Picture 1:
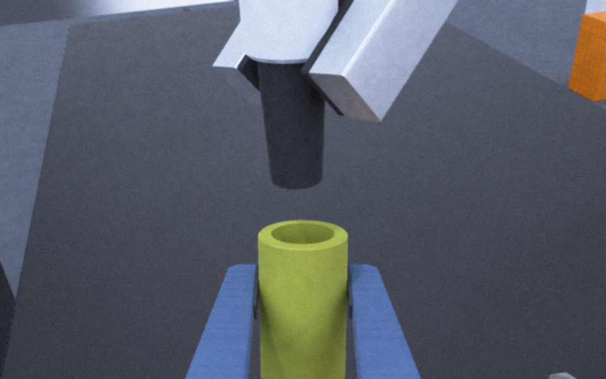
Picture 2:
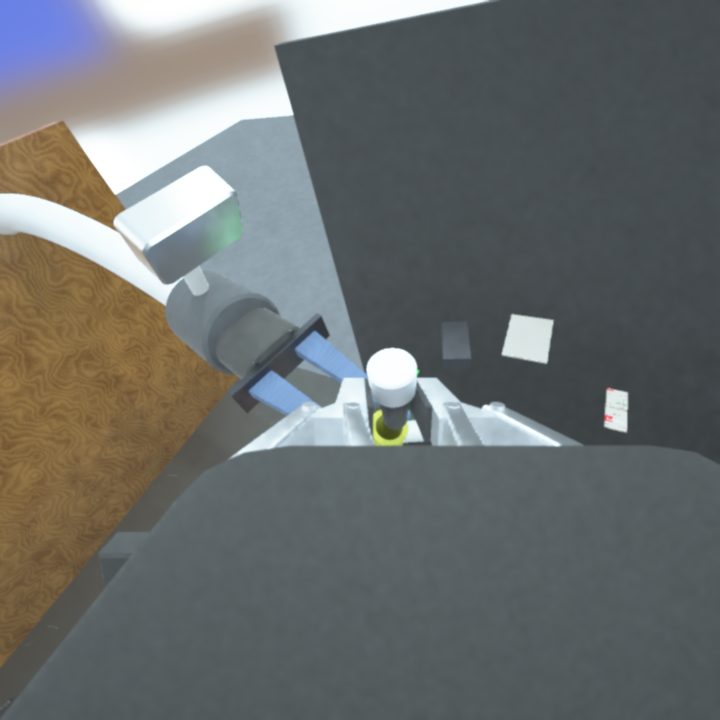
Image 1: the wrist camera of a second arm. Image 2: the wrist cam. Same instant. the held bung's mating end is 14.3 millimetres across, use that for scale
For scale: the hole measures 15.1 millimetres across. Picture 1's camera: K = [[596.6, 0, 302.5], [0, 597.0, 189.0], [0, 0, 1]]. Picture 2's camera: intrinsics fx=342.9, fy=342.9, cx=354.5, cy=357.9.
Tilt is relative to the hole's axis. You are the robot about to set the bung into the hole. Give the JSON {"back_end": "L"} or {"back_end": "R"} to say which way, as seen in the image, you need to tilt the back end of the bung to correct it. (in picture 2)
{"back_end": "R"}
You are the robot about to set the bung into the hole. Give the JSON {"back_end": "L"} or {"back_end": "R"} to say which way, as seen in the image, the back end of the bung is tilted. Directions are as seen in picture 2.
{"back_end": "L"}
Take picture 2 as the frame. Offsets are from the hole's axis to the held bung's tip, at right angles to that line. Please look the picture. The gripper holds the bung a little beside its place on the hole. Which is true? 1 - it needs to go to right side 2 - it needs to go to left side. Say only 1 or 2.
2
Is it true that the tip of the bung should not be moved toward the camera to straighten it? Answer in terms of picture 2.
Yes
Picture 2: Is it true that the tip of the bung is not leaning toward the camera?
No
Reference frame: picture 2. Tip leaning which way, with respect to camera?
Toward the camera.
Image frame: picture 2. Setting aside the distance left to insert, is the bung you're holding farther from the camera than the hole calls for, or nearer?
Farther
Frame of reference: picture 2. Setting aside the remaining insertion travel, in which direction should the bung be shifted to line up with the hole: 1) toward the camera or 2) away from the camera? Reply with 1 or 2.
1
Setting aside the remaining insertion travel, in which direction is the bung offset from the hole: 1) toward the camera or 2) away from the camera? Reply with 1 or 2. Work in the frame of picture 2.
2
